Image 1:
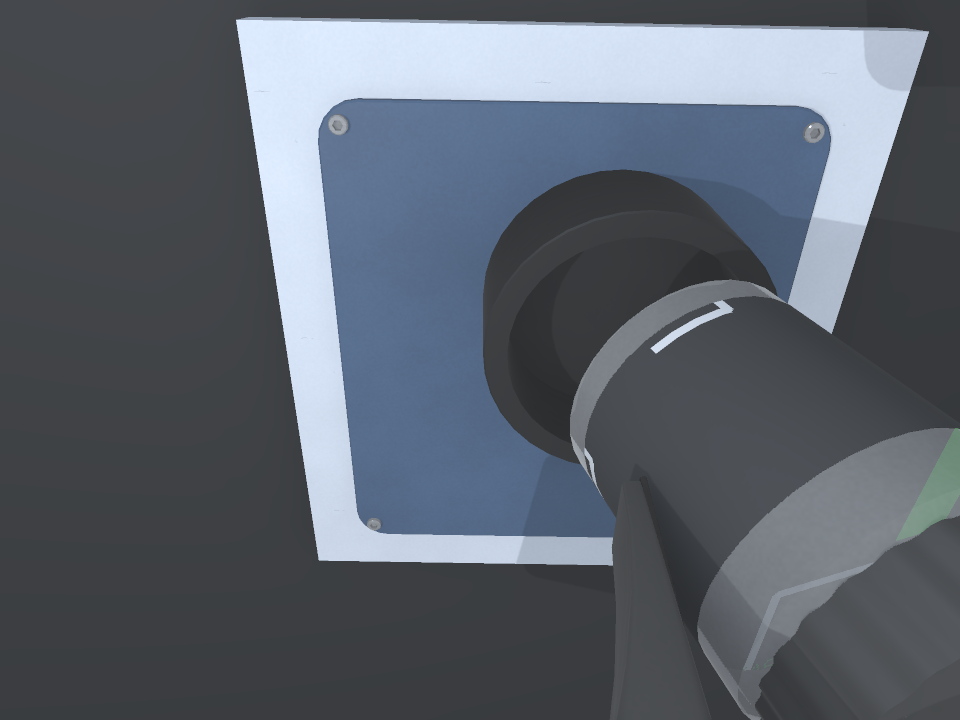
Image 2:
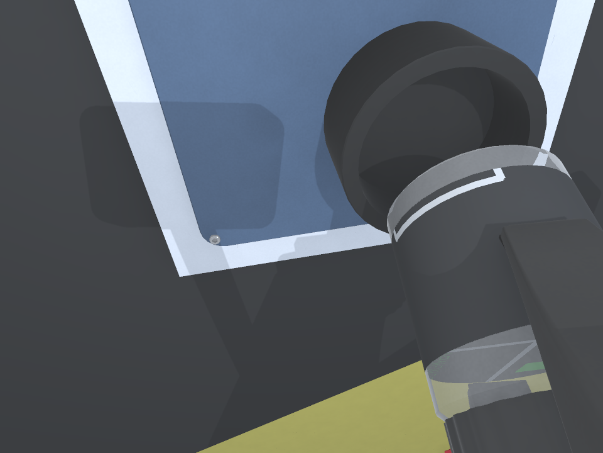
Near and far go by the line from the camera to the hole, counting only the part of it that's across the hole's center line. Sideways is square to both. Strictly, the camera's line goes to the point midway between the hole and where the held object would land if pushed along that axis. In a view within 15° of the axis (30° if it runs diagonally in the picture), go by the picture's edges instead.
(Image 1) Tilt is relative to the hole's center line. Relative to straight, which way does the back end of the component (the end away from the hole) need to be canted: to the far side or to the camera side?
Camera side

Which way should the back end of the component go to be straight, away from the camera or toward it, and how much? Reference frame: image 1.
Toward the camera, 11 degrees.

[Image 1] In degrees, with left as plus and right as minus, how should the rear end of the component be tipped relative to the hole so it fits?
+15°

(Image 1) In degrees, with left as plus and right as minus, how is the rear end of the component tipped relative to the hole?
-15°

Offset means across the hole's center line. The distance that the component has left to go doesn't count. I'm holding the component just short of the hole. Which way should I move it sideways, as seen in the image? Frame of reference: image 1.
Left.

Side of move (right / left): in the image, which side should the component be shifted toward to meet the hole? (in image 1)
Left
